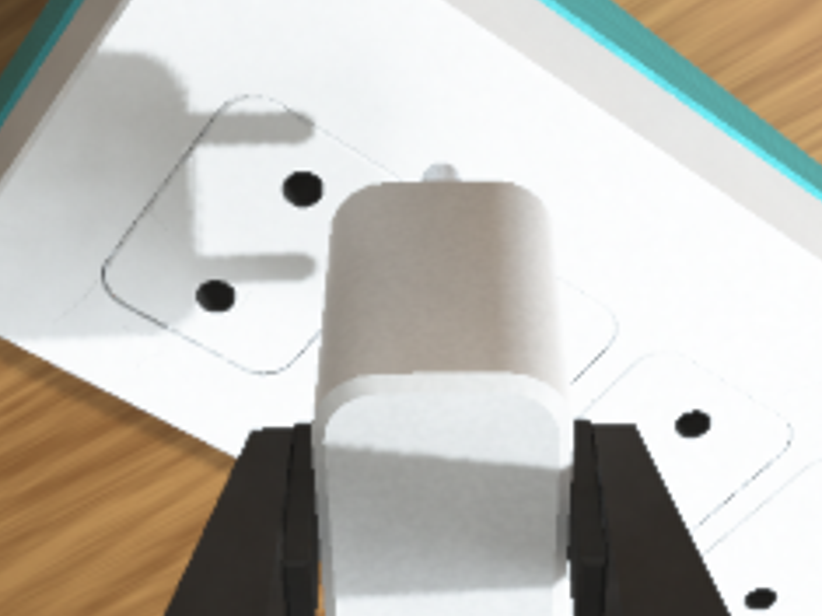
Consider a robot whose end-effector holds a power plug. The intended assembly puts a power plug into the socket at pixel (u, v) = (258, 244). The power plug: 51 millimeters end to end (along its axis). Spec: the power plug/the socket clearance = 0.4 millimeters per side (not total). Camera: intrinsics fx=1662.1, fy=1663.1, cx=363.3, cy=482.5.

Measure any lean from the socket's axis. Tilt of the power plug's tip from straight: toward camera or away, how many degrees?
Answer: Away, 2°

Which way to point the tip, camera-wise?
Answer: Toward the camera.

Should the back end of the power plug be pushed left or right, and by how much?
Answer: Right, 4°

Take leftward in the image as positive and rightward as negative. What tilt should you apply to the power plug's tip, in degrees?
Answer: 4°

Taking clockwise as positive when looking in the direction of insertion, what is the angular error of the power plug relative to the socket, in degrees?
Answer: -38°

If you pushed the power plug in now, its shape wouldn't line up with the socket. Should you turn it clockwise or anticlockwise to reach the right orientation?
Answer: Turn it clockwise.

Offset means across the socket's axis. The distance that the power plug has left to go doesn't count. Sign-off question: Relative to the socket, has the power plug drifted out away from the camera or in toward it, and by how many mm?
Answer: In toward the camera, 6.1 mm

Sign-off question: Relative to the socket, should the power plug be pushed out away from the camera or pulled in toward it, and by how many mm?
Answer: Out away from the camera, 6.1 mm

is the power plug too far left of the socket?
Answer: no

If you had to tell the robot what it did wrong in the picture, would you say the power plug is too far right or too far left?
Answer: I'd say it's too far right.
